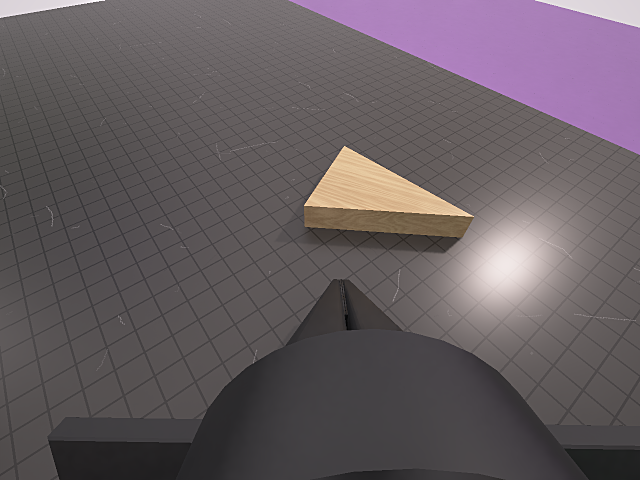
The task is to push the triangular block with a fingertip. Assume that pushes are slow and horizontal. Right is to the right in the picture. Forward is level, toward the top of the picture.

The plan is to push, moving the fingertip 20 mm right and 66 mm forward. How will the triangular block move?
It slides along with almost no turn.
